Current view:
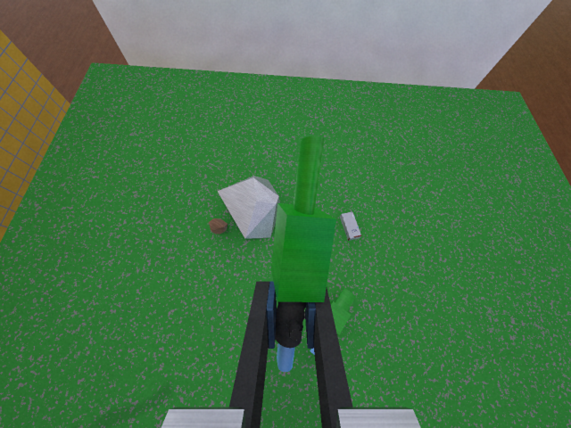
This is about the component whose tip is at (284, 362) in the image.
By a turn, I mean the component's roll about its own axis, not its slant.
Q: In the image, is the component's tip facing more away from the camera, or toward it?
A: Away
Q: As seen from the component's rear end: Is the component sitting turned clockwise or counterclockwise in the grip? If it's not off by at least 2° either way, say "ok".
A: Counterclockwise
